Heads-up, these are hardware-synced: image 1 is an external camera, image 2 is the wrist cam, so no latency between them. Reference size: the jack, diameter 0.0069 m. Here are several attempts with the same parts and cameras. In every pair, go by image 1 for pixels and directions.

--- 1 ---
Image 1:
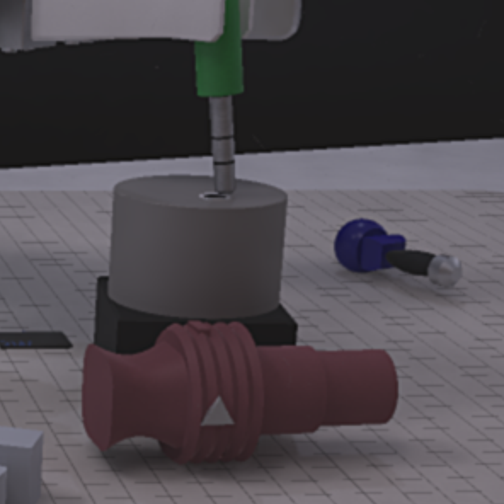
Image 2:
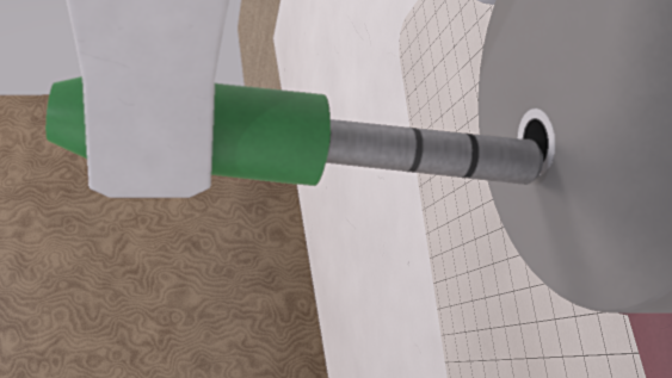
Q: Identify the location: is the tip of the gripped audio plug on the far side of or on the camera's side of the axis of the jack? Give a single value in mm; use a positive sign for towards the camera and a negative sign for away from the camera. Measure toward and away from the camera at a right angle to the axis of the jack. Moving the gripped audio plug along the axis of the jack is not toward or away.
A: -1.3
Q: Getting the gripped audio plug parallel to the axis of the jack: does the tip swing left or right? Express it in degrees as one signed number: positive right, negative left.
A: -7
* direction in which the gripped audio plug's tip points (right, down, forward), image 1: [0.10, 0.96, 0.25]
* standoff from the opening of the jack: 1.0 mm

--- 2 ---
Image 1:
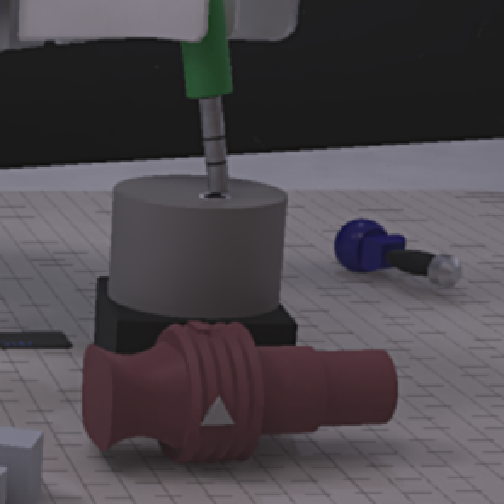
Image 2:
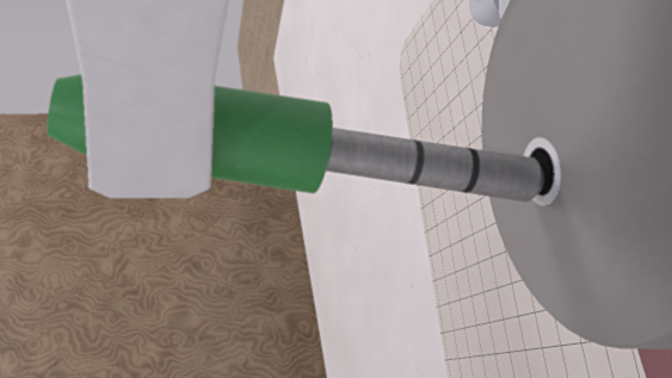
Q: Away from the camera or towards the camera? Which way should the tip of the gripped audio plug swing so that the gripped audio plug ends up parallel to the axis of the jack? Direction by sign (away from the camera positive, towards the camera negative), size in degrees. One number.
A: 0
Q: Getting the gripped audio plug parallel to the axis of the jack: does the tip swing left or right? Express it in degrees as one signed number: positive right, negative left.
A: -9
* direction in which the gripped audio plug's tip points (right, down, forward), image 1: [0.14, 0.96, 0.24]
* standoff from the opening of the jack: 1.0 mm

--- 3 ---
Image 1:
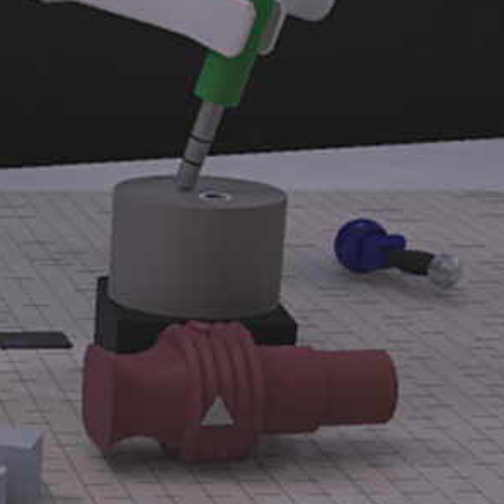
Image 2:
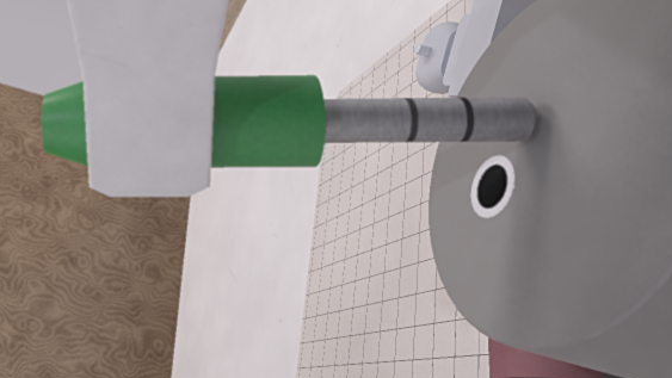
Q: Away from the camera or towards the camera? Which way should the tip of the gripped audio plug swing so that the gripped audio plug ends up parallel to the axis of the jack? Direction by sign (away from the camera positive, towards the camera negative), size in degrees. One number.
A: -10
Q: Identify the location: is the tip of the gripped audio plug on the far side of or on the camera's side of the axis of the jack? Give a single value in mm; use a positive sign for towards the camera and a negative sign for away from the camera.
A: -6.4
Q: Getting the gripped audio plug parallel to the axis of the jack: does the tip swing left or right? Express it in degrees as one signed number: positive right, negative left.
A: +15
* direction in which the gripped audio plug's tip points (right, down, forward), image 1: [-0.24, 0.85, 0.46]
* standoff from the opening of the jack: 0.8 mm

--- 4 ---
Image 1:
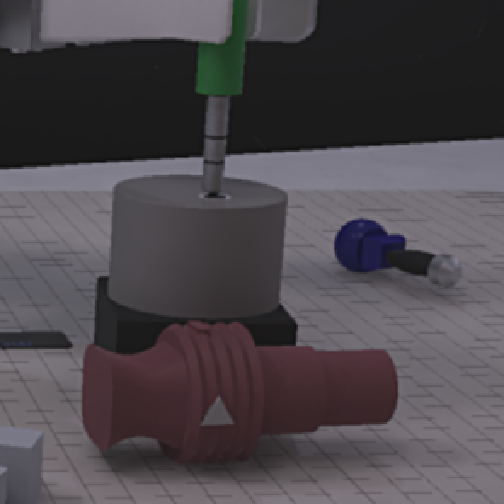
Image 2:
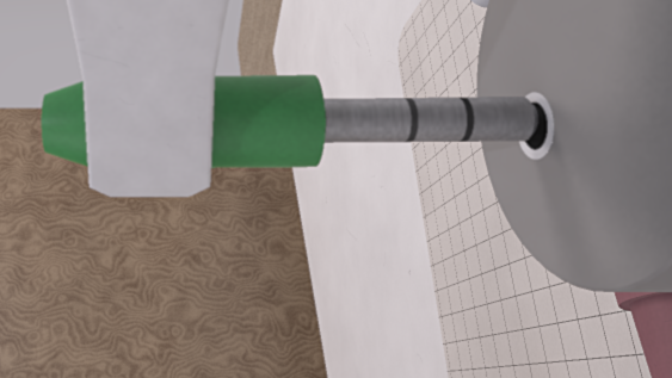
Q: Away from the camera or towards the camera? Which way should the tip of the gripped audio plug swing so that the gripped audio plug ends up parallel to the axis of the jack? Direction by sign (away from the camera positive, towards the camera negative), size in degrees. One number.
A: 0
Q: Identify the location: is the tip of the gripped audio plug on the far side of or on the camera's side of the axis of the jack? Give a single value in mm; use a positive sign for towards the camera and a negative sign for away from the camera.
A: -0.7
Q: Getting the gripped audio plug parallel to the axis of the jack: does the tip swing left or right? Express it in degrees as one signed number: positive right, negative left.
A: 0
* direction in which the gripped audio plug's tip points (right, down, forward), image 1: [-0.02, 0.96, 0.27]
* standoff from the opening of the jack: 1.0 mm
